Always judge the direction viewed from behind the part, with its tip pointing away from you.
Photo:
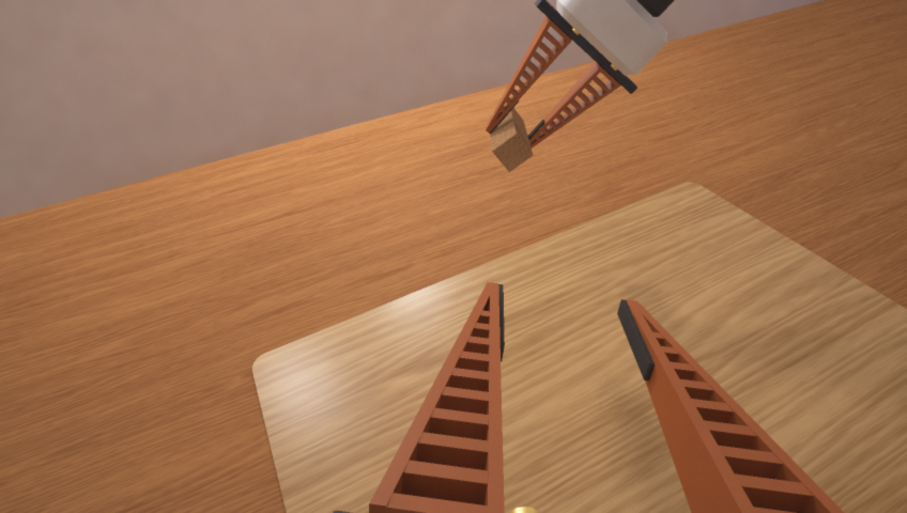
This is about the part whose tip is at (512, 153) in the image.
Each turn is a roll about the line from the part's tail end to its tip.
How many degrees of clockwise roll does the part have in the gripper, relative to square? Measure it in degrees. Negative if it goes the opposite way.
-13
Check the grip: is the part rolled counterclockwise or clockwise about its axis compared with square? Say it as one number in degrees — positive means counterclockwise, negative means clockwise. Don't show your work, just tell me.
13
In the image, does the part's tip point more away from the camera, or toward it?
Toward
